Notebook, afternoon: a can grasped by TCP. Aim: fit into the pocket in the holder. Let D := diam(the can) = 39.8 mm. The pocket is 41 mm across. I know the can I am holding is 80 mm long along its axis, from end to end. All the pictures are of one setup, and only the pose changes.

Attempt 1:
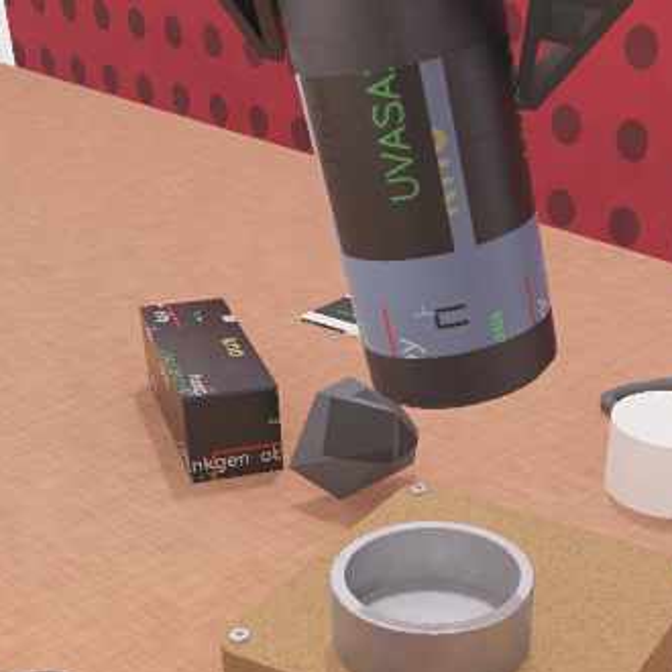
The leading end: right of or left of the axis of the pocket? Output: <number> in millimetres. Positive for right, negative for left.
7
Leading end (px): (465, 371)
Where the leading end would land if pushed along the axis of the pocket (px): (461, 563)

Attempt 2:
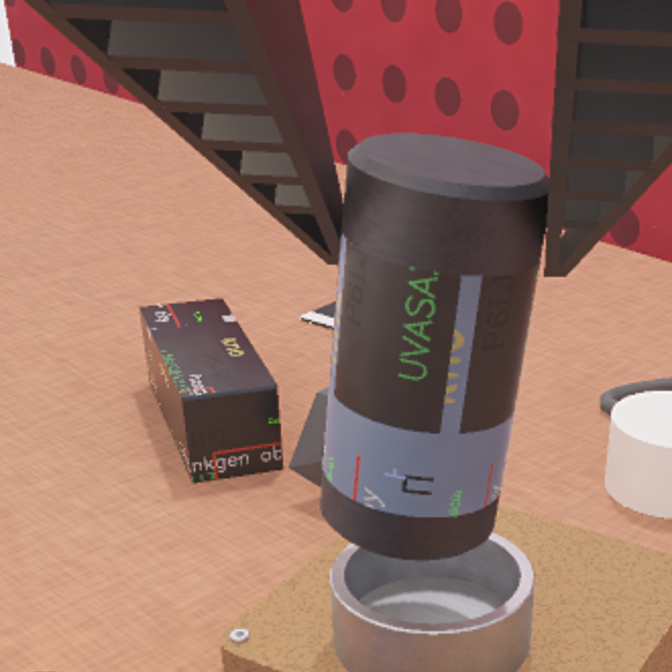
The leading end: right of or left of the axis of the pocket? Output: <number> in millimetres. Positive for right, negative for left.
-6
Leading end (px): (407, 518)
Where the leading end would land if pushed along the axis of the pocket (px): (407, 565)

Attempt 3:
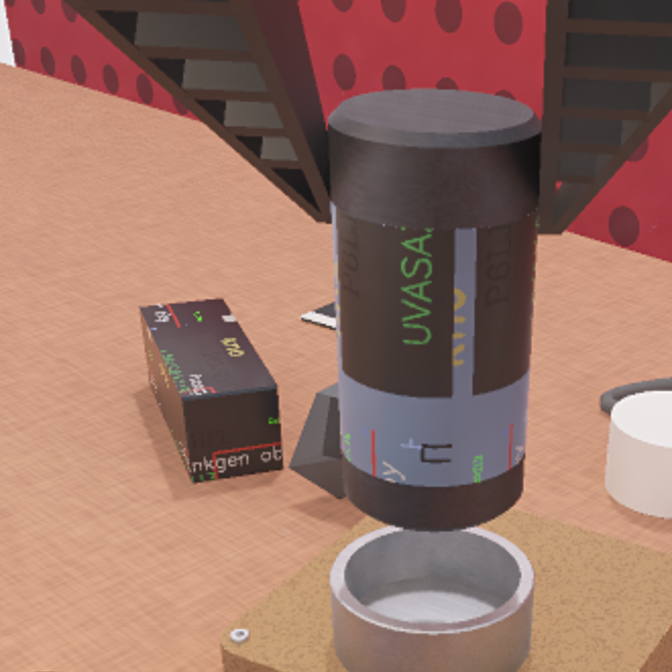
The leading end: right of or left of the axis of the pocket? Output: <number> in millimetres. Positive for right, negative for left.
0
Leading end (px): (433, 490)
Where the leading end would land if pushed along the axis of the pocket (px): (432, 572)

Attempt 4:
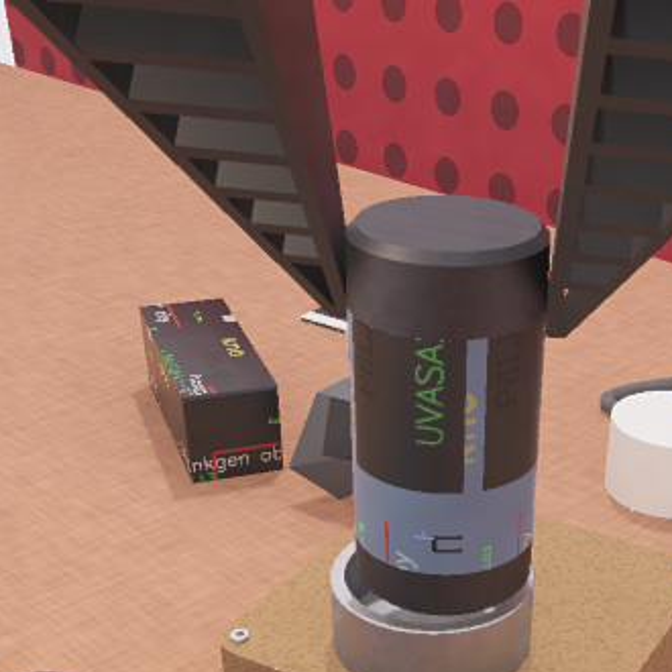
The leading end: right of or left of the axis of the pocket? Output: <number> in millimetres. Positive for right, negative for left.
3
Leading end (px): (443, 571)
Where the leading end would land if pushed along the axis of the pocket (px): (443, 578)

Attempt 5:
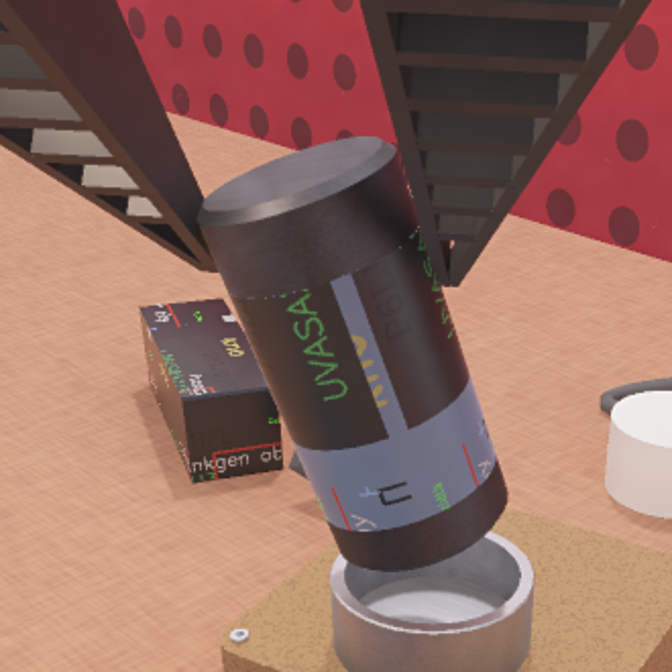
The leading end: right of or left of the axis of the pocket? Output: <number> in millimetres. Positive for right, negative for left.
-2
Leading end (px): (425, 524)
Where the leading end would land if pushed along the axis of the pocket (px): (425, 577)

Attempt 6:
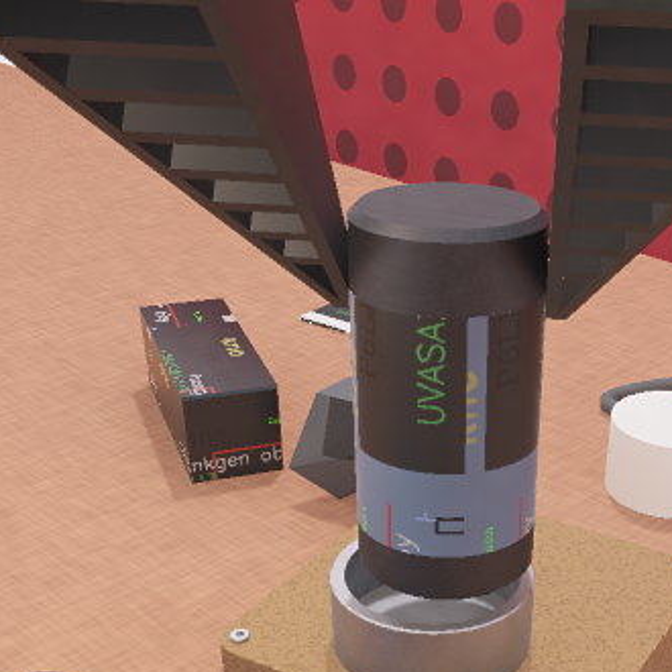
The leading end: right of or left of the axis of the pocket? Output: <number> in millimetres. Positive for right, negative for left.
3
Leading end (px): (446, 558)
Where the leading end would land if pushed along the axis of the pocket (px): (445, 572)

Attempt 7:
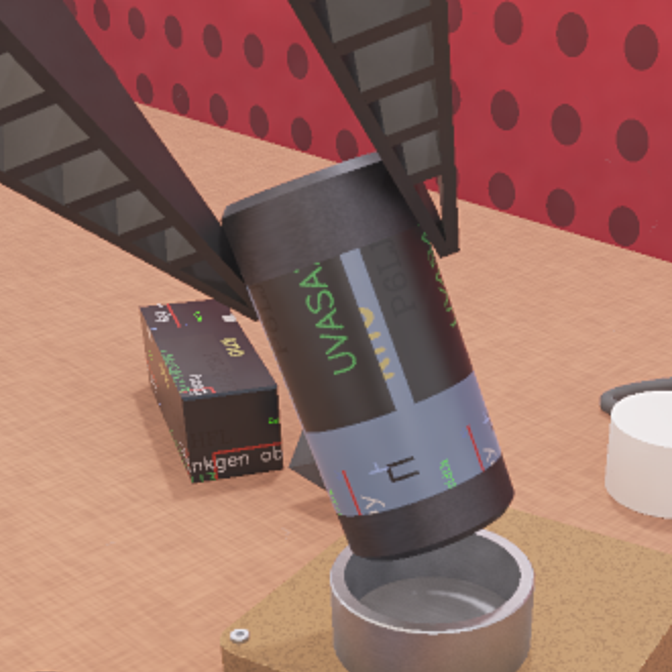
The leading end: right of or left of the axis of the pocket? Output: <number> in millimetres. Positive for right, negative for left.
1
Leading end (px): (435, 527)
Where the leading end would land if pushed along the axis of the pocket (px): (435, 564)

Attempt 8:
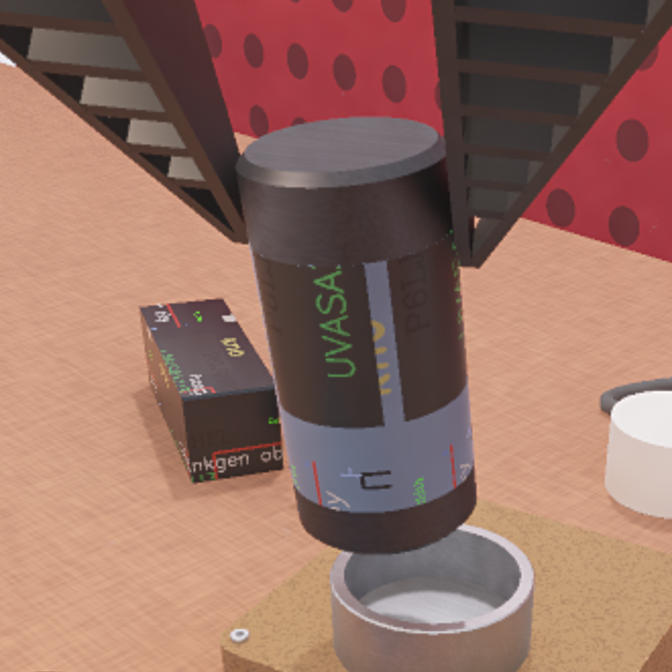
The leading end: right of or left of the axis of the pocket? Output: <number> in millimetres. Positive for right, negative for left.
-10
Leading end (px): (389, 510)
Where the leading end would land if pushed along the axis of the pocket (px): (390, 571)
